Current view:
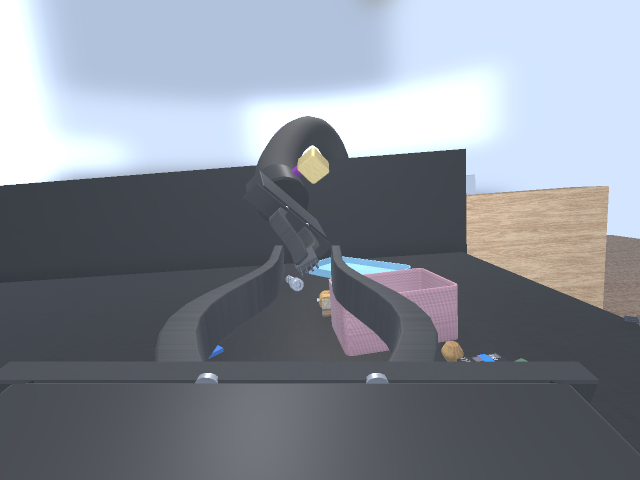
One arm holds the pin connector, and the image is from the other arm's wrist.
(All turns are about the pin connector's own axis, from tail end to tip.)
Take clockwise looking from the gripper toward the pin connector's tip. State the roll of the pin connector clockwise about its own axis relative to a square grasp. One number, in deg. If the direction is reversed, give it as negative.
-16
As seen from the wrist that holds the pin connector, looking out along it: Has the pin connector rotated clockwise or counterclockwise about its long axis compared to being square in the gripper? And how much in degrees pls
counterclockwise, 16°
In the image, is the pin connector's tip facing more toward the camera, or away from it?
toward
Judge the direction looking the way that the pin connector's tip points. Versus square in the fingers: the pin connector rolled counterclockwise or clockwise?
counterclockwise
